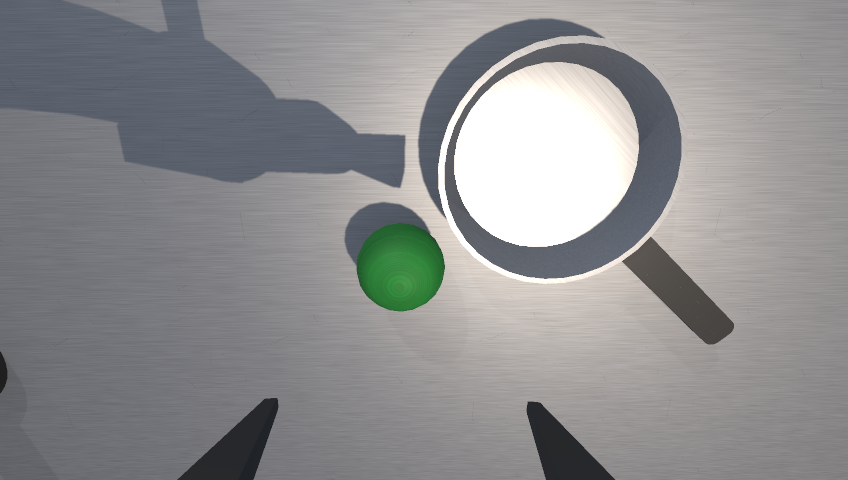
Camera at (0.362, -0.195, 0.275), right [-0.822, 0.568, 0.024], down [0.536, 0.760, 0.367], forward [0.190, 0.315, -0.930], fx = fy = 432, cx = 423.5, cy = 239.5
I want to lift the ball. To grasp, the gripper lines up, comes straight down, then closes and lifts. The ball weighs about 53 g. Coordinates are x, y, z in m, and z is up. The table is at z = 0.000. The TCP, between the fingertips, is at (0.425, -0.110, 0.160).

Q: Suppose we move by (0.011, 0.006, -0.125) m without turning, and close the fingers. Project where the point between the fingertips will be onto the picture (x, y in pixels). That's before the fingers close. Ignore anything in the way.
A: (399, 271)

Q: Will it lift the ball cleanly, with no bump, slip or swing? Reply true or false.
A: true
